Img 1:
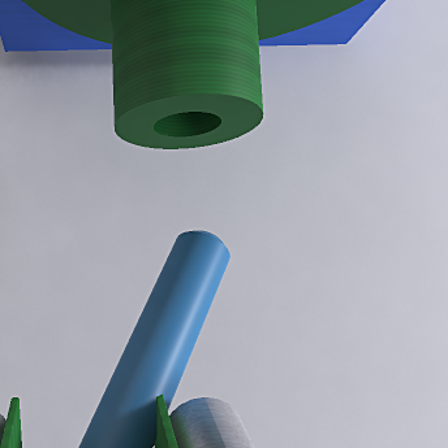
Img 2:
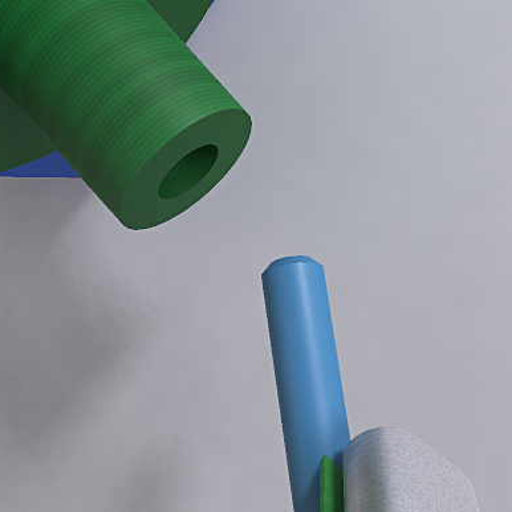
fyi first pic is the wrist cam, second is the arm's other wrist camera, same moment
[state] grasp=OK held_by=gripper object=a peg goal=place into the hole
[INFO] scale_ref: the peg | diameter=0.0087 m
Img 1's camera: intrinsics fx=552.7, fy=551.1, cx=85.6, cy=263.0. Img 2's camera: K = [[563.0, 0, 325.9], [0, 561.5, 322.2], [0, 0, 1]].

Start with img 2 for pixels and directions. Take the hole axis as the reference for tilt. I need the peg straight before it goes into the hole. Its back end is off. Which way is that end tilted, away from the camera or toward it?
Toward the camera.

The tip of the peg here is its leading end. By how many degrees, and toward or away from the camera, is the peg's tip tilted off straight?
10 degrees, away from the camera.

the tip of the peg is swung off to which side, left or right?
right

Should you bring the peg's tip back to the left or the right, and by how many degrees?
The left, 33°

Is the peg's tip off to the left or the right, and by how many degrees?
The right, 33°

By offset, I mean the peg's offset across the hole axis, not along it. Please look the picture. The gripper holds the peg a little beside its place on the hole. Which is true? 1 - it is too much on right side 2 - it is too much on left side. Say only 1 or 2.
1
